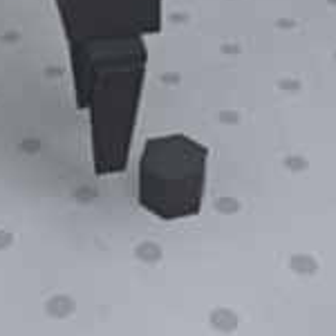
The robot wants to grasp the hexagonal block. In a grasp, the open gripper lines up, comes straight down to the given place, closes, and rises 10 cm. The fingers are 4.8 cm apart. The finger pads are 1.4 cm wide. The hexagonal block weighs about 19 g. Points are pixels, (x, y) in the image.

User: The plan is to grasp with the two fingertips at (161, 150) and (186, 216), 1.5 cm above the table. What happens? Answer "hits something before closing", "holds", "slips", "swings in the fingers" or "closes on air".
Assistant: holds
